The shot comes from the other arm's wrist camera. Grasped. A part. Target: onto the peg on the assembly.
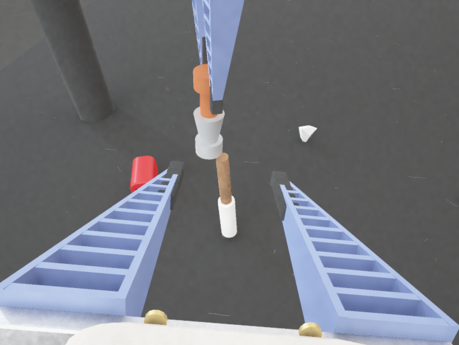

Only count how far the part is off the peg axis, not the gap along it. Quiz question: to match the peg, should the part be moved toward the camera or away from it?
Toward it
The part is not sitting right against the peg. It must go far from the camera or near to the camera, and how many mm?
Near to the camera, by 7.4 mm.
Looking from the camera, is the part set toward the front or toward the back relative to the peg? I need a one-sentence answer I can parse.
It is set toward the back.
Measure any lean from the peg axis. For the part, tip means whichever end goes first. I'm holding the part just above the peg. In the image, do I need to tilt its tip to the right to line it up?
Yes
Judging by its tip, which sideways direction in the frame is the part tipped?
Left
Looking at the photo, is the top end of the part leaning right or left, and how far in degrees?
Right, 6°
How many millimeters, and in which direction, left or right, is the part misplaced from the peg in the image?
9.7 mm, left
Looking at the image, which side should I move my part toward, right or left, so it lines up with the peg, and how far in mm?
Right, 9.7 mm
